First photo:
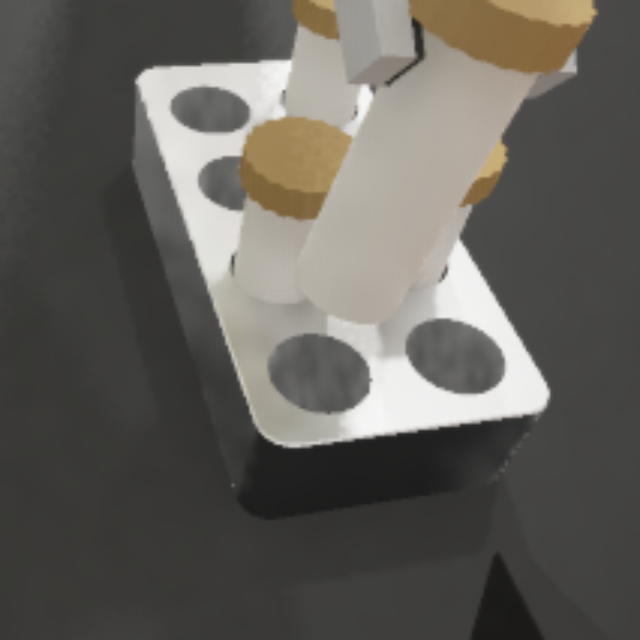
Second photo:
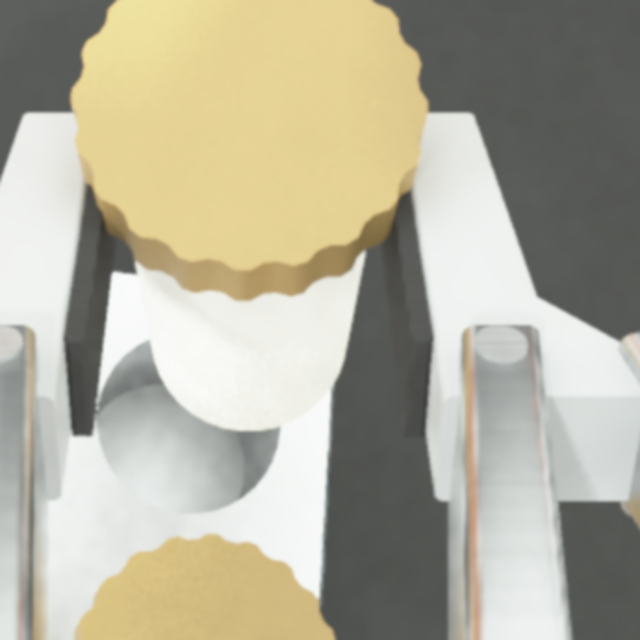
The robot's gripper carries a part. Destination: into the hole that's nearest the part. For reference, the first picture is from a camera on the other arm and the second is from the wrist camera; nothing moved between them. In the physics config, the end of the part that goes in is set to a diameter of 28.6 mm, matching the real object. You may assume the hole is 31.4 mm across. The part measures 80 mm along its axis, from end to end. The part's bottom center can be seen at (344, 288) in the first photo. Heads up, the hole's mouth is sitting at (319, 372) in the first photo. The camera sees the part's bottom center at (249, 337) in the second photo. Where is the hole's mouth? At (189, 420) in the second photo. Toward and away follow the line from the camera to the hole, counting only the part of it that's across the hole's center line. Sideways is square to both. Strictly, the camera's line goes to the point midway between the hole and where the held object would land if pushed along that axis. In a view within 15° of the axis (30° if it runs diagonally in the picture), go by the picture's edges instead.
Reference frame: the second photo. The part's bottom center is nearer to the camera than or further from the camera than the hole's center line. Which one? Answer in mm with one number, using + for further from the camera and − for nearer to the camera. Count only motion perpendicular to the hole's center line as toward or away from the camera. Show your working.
The second photo: bottom at (249, 337), hole at (189, 420)
The first photo: bottom at (344, 288), hole at (319, 372)
Let g be the gap along the axis, d the offset away from the second photo's camera, and s the offset to the right in the second photo
s ≈ 1.3 mm
In the second photo it looks 14.8 mm out along the axis: 0.28 g + 0.96 d - 0.01 s = 14.8
In the first photo it looks 22.7 mm out along the axis: 0.68 g - 0.73 d - 0.09 s = 22.7
Solving: g = 38.2 mm, d = 4.3 mm
So: 4.3

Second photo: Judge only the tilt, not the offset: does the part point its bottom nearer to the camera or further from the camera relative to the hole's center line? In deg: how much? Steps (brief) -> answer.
Bottom at (249, 337)
50 mm back along its center line: (249, 213)
If it were straight, that would be at (323, 215)
The difference has a component of 33.6 px nearer to the camera
At about 7.71 px/mm, that's 33.6 / 7.71 = 4.4 mm
Its upper end leans asin(4.4 / 50) = 5° that way, so its bottom points further from the camera
So: further, 5 degrees

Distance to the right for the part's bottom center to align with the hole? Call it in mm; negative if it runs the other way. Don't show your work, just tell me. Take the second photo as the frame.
-1.3
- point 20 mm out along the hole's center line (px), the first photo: (335, 326)
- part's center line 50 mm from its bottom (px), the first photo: (435, 117)
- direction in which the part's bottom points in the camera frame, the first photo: [-0.25, 0.61, 0.75]
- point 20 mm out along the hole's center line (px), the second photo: (207, 389)
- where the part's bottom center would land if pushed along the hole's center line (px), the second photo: (209, 402)
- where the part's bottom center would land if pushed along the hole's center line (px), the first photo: (313, 382)

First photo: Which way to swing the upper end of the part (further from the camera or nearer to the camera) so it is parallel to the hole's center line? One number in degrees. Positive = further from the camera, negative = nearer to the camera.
-6

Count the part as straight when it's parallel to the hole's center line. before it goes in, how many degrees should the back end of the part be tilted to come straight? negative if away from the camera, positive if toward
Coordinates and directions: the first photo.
+6°
